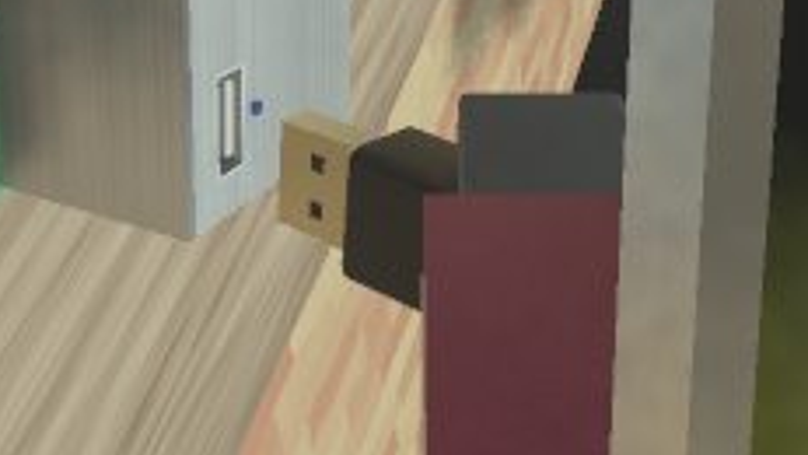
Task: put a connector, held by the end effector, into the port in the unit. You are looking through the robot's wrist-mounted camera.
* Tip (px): (292, 164)
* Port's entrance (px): (230, 122)
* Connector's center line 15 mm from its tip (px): (397, 209)
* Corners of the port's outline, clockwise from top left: (217, 80), (241, 67), (242, 162), (219, 177)
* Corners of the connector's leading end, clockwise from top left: (280, 118), (309, 108), (303, 209), (275, 221)
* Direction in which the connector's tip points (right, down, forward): [-0.78, -0.25, 0.57]
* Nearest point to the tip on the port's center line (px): (329, 147)
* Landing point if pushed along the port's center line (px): (190, 138)
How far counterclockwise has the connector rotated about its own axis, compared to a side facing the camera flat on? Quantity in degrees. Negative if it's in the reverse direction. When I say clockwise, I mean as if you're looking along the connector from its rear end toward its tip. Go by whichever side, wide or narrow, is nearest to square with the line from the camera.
31
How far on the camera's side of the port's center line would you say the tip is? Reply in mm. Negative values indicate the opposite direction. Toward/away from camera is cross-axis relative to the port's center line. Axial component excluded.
7.2
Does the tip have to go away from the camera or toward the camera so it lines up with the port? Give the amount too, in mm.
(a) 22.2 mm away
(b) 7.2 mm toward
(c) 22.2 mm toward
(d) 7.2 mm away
d
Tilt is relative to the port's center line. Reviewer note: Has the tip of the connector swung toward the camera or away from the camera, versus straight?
The tip has swung 9° away from the camera.
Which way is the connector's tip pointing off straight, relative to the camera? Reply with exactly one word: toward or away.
away
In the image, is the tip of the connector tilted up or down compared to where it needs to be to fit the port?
up
